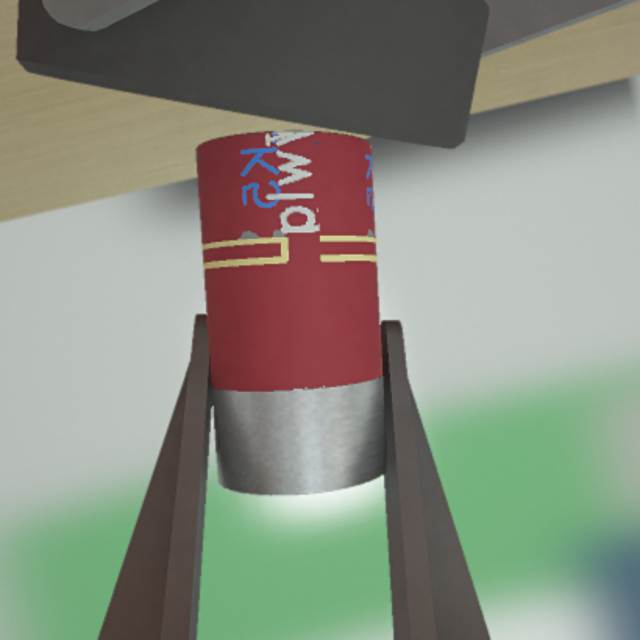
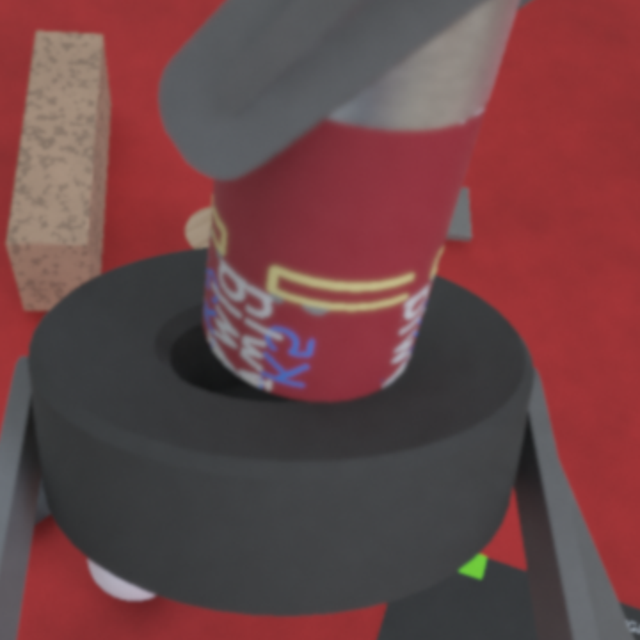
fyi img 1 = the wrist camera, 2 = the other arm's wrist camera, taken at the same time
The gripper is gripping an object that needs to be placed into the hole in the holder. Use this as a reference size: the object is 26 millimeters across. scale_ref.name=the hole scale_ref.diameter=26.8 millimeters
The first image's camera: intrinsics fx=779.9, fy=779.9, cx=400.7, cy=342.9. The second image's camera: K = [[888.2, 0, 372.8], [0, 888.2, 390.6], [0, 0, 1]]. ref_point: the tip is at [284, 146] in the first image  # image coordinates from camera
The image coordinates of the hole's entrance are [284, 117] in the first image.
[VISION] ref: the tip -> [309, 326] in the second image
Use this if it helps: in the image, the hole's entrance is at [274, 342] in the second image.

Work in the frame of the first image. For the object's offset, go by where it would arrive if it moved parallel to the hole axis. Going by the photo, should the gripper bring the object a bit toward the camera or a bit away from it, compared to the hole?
A bit away from the camera, 5.3 mm.
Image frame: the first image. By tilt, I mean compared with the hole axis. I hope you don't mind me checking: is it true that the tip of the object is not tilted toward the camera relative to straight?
Yes
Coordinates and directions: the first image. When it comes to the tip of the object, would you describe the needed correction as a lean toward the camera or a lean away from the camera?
Toward
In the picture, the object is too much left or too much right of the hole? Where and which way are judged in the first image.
Too much right
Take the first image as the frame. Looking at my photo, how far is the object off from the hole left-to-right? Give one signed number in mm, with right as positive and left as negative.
+0.6 mm
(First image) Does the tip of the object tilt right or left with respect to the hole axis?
left
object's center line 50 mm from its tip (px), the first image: [304, 474]
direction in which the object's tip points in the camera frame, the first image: [-0.05, -1.00, -0.07]
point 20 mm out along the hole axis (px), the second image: [279, 191]
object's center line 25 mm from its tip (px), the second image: [343, 150]
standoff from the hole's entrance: 4.1 mm
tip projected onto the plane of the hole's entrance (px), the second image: [307, 355]
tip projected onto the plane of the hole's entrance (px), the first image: [288, 119]
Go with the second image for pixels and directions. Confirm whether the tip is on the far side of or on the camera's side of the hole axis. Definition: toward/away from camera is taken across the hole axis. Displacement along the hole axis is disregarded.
camera's side
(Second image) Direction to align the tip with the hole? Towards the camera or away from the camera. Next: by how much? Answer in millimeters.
away, 3.3 mm
